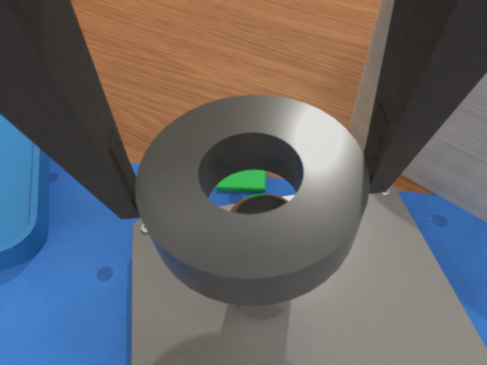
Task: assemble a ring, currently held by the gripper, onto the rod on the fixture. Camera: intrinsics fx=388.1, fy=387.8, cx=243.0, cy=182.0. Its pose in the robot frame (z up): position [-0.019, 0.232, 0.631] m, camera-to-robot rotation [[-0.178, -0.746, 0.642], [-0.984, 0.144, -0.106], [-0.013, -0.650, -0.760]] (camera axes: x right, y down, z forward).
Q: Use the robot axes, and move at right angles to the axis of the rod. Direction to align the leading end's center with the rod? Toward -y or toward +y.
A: -y
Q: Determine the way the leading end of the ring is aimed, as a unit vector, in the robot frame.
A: [0.04, -0.05, -1.00]
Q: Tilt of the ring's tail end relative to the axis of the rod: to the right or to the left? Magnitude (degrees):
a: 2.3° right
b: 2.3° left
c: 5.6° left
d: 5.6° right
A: b
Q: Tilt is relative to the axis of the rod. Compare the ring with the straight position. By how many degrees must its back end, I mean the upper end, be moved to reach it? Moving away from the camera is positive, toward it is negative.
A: +2.9°
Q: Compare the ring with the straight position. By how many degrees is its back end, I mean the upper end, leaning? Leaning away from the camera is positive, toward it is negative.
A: -2.9°
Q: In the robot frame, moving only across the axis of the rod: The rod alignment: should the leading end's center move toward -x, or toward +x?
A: -x
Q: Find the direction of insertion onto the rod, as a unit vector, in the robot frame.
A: [0.00, 0.00, -1.00]
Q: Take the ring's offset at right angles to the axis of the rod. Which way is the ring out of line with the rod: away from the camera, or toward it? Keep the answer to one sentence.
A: It is out of line away from the camera.
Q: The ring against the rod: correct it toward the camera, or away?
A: toward the camera
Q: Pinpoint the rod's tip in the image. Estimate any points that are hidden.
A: (265, 219)
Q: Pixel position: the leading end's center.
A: (253, 206)
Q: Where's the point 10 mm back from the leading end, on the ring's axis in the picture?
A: (251, 179)
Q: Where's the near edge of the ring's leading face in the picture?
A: (249, 306)
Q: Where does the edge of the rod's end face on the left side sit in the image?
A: (233, 218)
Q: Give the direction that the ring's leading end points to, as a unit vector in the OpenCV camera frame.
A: [0.06, 0.61, 0.79]
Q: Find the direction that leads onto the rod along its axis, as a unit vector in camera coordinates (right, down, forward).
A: [0.01, 0.65, 0.76]
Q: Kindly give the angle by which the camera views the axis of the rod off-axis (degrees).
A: 35.2°
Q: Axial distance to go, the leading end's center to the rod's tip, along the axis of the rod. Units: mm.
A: 4.1 mm
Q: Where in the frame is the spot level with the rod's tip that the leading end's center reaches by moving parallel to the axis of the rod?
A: (252, 216)
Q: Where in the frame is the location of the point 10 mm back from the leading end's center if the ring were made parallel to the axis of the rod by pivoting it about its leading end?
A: (253, 178)
